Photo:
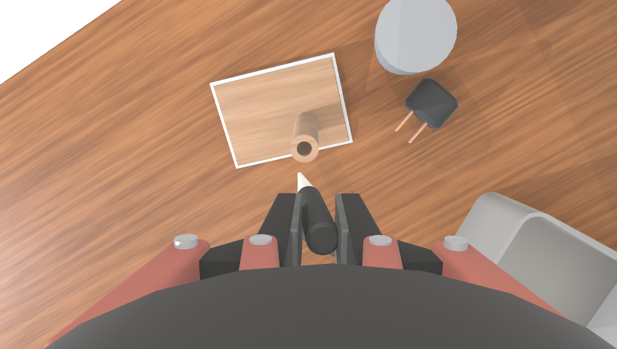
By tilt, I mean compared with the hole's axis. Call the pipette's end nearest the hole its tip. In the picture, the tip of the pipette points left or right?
left

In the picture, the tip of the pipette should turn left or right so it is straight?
right

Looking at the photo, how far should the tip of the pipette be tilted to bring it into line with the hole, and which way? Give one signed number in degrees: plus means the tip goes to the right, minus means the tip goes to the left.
5°

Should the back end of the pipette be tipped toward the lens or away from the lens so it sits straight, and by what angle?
Away from the lens, 9°

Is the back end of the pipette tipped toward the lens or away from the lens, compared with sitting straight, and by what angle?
Toward the lens, 9°

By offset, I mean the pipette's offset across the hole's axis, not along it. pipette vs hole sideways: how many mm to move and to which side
1 mm, right

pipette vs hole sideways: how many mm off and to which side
1 mm, left

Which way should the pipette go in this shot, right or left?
It should go right.
